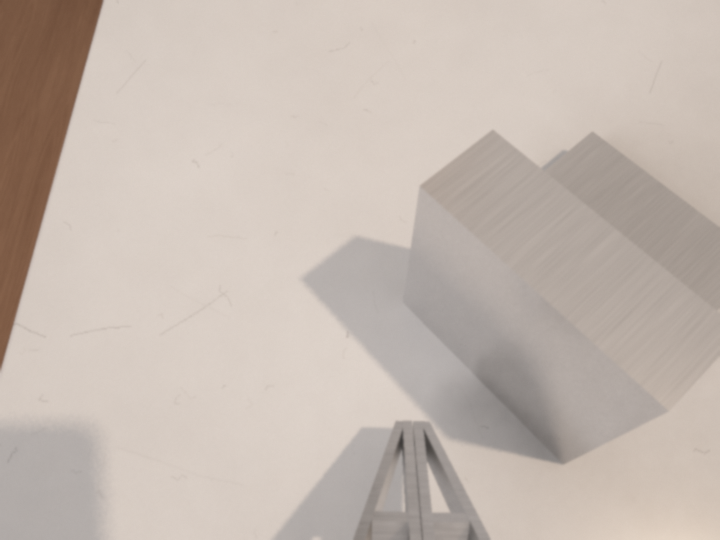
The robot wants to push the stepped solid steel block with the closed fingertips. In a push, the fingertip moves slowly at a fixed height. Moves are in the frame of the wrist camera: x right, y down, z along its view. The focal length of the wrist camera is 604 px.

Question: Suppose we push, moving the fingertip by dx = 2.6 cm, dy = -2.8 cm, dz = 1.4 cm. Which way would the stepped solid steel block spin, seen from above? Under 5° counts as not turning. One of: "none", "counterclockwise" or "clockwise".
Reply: clockwise

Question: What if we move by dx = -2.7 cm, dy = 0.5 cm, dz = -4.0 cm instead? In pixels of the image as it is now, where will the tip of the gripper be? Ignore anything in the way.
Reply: [262, 532]
